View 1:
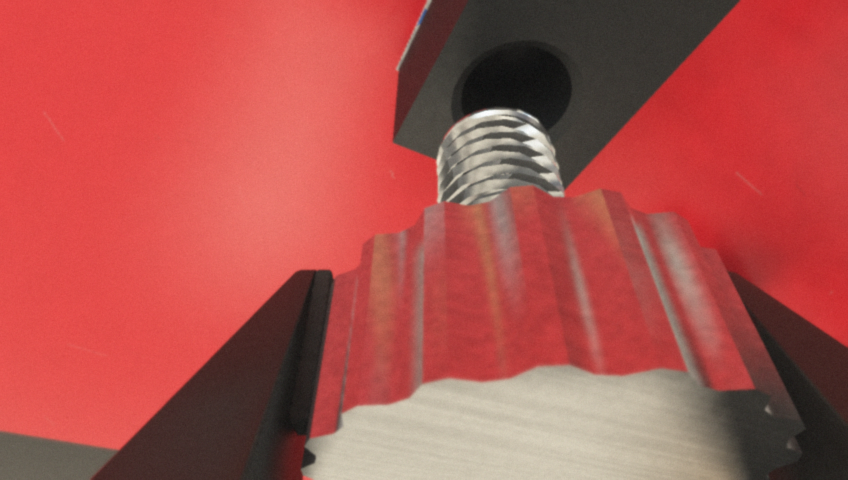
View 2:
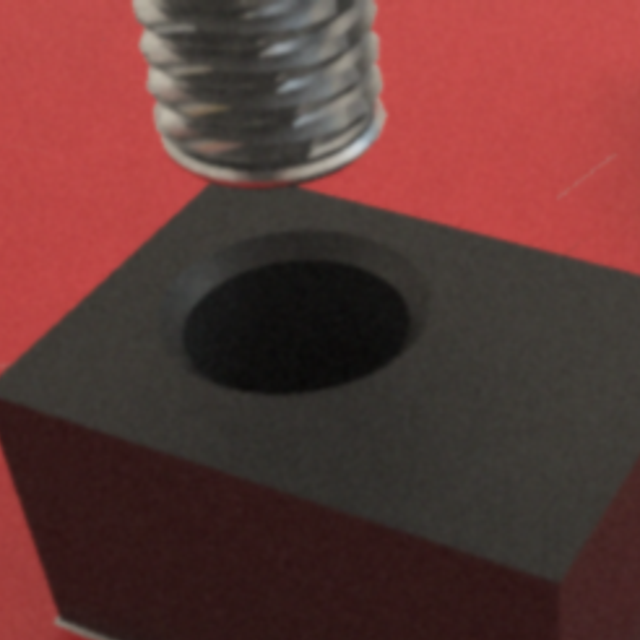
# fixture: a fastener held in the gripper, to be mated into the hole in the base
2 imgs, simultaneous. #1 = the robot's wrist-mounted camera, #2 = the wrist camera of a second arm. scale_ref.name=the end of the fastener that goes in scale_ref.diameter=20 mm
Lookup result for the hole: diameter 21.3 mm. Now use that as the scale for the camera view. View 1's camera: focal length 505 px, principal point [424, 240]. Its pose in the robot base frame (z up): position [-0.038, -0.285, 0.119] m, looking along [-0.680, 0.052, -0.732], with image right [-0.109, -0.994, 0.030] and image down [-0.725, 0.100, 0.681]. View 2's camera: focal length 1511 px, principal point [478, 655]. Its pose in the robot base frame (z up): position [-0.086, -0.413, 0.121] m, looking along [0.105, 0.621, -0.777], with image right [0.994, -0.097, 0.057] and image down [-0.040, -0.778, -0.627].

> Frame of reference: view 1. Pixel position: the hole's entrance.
[517, 104]

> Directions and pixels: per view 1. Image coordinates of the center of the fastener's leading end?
[494, 153]

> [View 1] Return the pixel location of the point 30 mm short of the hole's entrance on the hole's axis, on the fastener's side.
[539, 214]

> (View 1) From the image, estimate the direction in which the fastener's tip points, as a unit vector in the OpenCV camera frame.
[0.01, -0.74, 0.67]

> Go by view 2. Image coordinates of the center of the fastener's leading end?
[273, 132]

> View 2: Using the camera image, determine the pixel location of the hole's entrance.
[294, 307]

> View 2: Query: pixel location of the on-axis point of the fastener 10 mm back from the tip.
[257, 21]

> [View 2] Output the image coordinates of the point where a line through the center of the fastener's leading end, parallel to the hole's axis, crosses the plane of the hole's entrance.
[292, 272]

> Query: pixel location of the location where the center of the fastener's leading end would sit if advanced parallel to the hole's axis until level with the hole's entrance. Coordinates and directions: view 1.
[487, 106]

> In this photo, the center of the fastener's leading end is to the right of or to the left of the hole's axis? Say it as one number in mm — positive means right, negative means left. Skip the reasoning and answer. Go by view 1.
-5.5
